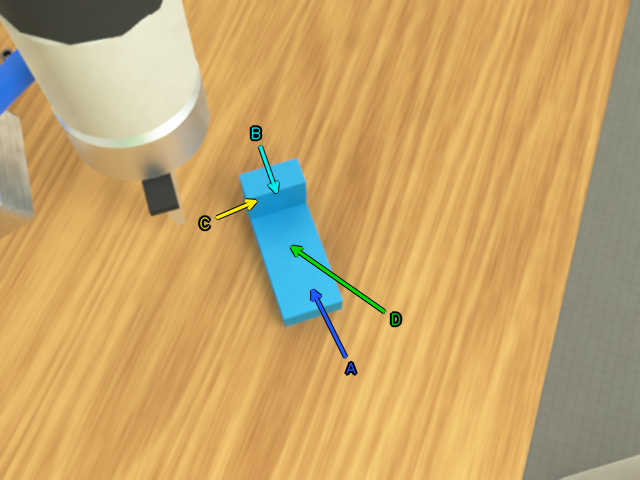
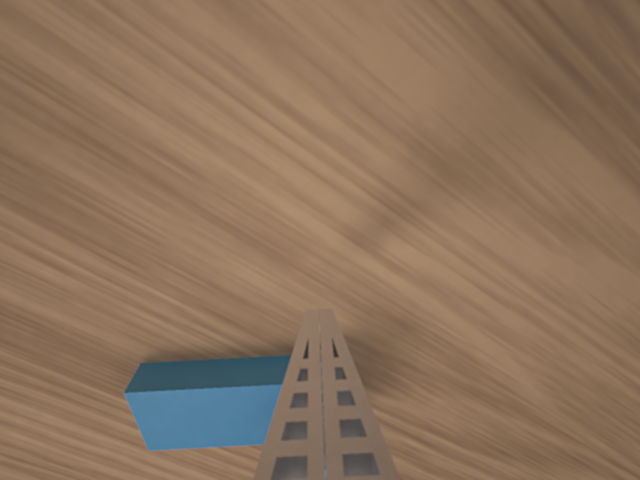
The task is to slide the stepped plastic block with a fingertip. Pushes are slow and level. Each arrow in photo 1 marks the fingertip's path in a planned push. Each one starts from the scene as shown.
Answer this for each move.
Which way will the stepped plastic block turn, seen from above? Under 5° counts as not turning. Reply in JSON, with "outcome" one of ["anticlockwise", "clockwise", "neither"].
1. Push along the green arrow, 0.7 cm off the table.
{"outcome": "clockwise"}
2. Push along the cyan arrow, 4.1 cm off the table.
{"outcome": "neither"}
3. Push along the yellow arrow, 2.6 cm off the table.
{"outcome": "clockwise"}
